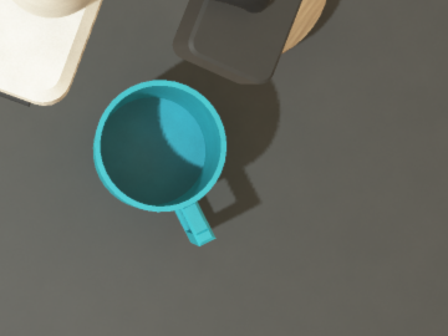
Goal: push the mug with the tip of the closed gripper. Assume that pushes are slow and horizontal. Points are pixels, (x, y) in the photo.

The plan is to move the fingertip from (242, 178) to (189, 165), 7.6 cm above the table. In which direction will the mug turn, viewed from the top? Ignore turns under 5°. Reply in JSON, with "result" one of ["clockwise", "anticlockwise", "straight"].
{"result": "straight"}

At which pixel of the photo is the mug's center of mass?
(158, 156)

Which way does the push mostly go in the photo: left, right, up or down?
left
